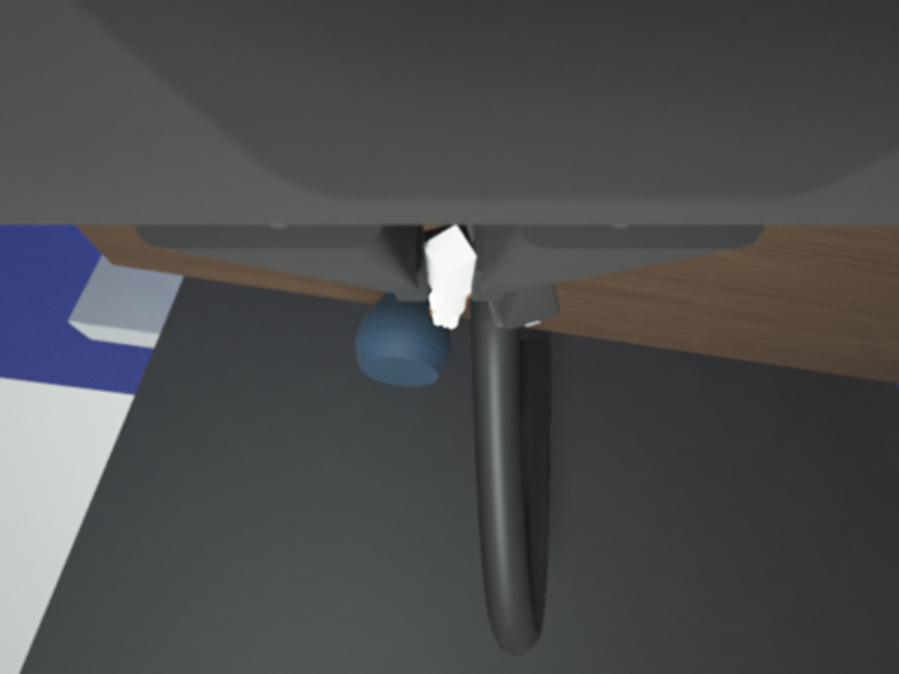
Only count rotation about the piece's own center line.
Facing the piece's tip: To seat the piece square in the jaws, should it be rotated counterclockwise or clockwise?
counterclockwise
